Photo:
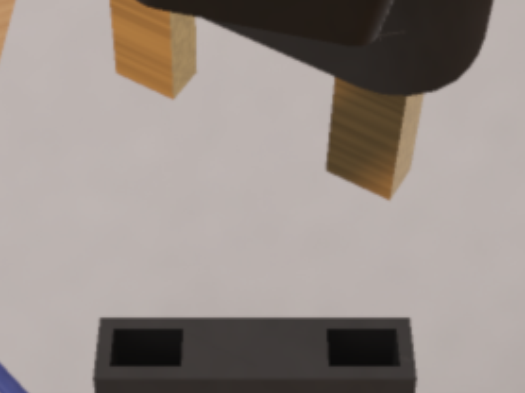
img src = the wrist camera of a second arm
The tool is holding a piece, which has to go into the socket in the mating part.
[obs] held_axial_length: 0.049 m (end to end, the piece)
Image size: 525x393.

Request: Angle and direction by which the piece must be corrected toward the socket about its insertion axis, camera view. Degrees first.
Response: 30.4° counterclockwise

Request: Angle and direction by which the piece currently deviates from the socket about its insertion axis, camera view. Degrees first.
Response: 30.4° clockwise

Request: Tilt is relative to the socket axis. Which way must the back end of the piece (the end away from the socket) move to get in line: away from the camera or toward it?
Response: Away from the camera

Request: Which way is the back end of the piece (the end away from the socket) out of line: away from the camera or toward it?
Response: Toward it

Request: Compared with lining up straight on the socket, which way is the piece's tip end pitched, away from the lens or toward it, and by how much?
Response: Away from the lens, 8.4°

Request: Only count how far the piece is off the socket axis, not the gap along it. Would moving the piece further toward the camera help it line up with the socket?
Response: Yes

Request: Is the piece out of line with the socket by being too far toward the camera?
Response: No

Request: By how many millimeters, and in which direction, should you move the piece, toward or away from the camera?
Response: 3.7 mm toward the camera
